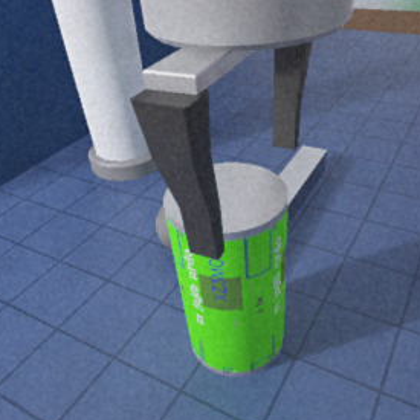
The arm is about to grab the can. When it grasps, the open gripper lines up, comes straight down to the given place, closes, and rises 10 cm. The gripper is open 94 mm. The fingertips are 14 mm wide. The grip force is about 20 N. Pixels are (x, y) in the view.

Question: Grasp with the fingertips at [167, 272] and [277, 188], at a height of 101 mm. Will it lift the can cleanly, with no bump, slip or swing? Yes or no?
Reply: Yes
